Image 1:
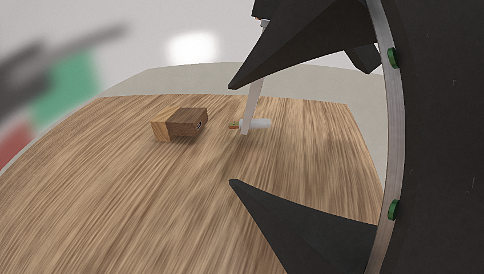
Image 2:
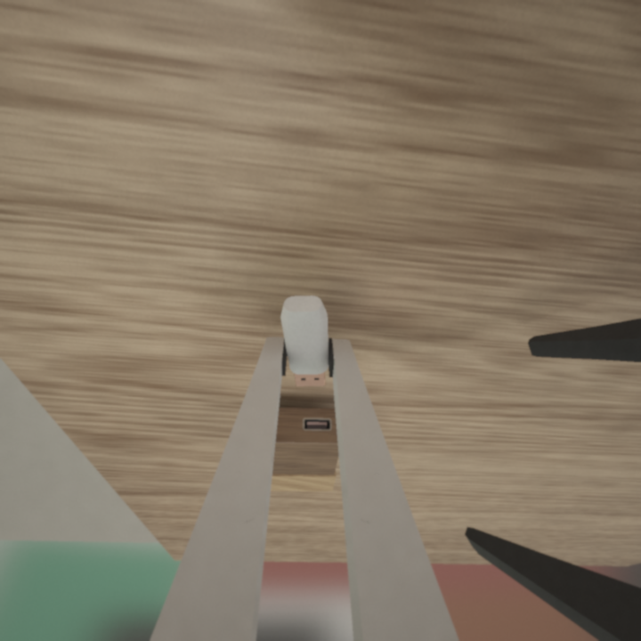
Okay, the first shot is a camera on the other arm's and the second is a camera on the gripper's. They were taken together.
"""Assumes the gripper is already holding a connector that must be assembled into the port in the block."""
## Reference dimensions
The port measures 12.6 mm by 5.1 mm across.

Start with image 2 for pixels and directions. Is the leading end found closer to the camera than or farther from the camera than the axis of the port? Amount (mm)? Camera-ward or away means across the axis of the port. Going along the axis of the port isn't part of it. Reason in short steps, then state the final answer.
Image 2: leading end at (310, 381), port at (317, 424)
Image 1: leading end at (229, 124), port at (199, 125)
Let g be the gap along the axis, d the offset away from image 2's camera, and s the offset to the right in image 2
s ≈ -4.8 mm
In image 2 it looks 16.5 mm out along the axis: 0.45 g + 0.89 d + 0.03 s = 16.5
In image 1 it looks 35.6 mm out along the axis: 0.9 g + 0.19 d - 0.38 s = 35.6
Solving: g = 37.6 mm, d = -0.3 mm
Final answer: 0.3 mm closer
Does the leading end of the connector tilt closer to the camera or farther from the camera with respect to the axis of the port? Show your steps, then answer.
If it were straight, the connector would be seen about 33° from end-on
It's seen about 30° from end-on
Its rear end leans 33 - 30 = 3° closer to the camera, so its leading end points farther from the camera
Final answer: farther
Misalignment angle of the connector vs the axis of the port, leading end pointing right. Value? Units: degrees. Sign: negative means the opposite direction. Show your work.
Leading end at (310, 381)
30 mm back along its center line: (306, 337)
If it were straight, that would be at (314, 334)
The difference has a component of 7.7 px left
At about 2.86 px/mm, that's 7.7 / 2.86 = 2.7 mm
Its rear end leans asin(2.7 / 30) = 5° that way, so its leading end points right
Final answer: 5
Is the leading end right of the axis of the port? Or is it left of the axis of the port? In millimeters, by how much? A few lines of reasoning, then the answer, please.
Leading end at (310, 381), port at (317, 424)
Gap along the axis ≈ 37.4 mm
Pushed straight in, it lands at (307, 424)
Its miss has a component of 9.7 px left
Scale that way ≈ 2.05 px/mm
Offset = 9.7 / 2.05 = 4.7 mm
Final answer: 4.7 mm left
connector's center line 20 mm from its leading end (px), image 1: (246, 124)
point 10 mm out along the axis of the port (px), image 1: (206, 125)
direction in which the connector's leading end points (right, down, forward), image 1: [-0.99, 0.03, 0.16]
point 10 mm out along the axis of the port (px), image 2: (318, 414)
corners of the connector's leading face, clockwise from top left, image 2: (296, 377), (325, 376), (325, 385), (296, 386)
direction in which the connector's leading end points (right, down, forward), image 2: [0.03, 0.64, 0.77]
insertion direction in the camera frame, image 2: [-0.06, 0.68, 0.73]
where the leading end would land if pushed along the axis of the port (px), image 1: (200, 123)
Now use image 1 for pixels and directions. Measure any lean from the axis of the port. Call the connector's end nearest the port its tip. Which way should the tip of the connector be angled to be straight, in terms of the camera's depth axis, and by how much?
Away from the camera, 3°
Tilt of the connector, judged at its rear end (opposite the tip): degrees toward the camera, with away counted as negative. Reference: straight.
-3°
